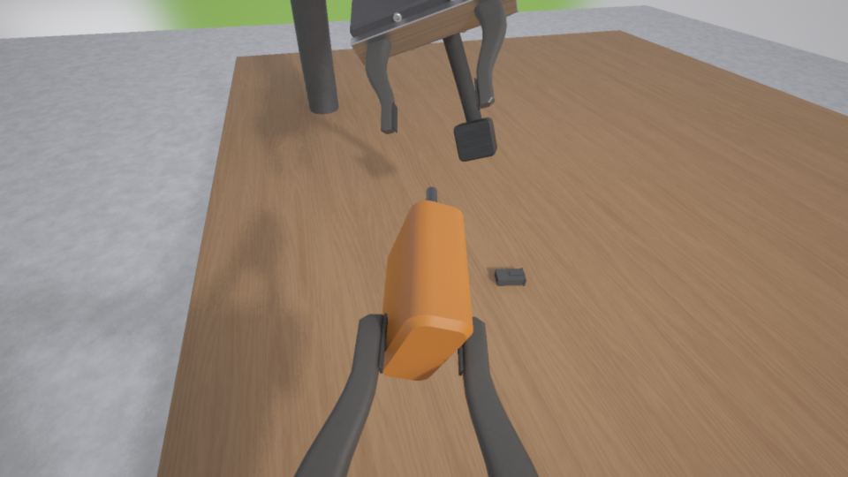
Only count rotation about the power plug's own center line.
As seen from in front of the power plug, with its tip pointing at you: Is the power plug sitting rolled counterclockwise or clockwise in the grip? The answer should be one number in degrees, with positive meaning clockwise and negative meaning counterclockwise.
-18.9
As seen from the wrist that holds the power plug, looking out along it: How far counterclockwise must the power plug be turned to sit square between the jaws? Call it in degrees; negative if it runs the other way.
18.9
